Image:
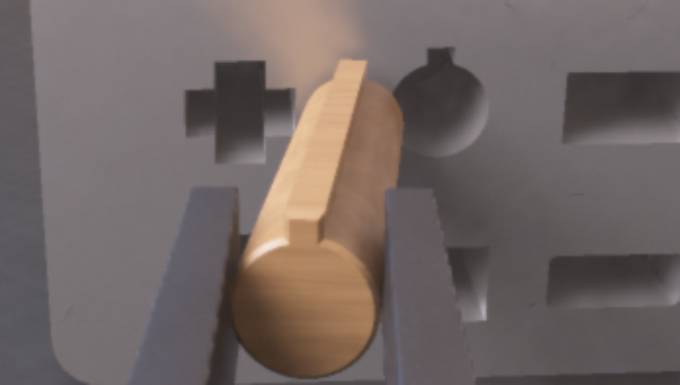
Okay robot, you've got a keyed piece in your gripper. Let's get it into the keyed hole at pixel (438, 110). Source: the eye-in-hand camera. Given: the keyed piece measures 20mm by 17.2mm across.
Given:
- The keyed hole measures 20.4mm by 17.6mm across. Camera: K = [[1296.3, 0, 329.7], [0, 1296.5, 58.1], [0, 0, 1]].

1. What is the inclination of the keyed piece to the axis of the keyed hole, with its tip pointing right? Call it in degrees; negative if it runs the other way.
7
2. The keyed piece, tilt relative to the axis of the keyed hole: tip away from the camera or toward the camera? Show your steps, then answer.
Tip at (353, 124)
50 mm back along its center line: (326, 222)
If it were straight, that would be at (386, 265)
The difference has a component of 55.6 px toward the camera
At about 6.67 px/mm, that's 55.6 / 6.67 = 8.3 mm
Its rear end leans asin(8.3 / 50) = 10° that way, so its tip points away from the camera
Answer: away
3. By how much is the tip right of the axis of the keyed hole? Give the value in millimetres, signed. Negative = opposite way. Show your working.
Tip at (353, 124), keyed hole at (438, 110)
Gap along the axis ≈ 3.2 mm
Pushed straight in, it lands at (351, 117)
Its miss has a component of 85.0 px left
Scale that way ≈ 5.77 px/mm
Offset = 85.0 / 5.77 = 14.7 mm
Answer: -14.7
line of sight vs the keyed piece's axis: 16°
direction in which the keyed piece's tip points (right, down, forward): [0.09, -0.21, 0.97]
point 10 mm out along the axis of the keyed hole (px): (447, 132)
